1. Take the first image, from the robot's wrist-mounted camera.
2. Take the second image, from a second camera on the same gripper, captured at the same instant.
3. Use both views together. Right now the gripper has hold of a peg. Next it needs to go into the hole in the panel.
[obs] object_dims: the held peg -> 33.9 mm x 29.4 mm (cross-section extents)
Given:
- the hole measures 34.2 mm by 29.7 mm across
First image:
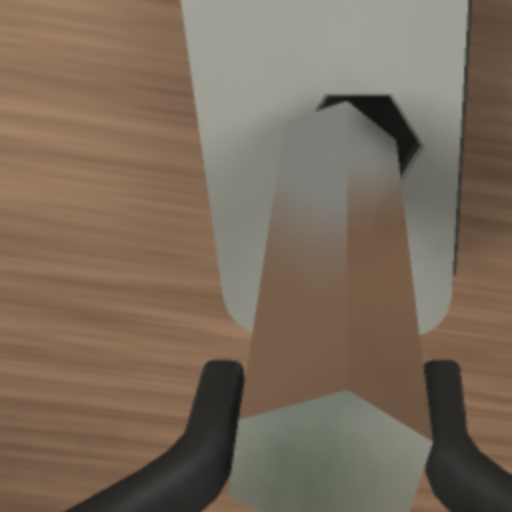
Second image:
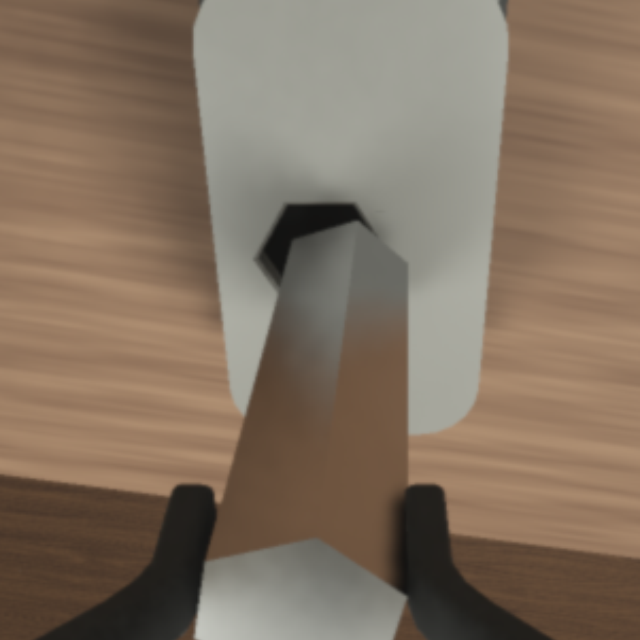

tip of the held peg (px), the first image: [335, 159]
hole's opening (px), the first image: [359, 147]
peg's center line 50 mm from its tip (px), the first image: [333, 262]
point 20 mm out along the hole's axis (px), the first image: [357, 180]
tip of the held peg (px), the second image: [344, 281]
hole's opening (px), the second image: [322, 259]
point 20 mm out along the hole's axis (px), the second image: [318, 295]
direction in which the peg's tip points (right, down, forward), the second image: [0.04, -0.56, 0.83]
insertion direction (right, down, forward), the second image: [0.00, -0.56, 0.83]
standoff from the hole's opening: 10.2 mm
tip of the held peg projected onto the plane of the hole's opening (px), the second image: [345, 263]
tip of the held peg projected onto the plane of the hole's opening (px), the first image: [337, 143]

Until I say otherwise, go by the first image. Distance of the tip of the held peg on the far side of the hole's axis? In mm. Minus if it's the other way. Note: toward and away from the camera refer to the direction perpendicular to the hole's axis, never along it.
-0.6

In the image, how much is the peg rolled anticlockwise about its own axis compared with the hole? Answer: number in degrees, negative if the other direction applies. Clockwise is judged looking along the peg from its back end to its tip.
18

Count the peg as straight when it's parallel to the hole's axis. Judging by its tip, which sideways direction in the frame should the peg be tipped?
Right

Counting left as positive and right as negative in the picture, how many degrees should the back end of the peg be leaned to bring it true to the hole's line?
2°
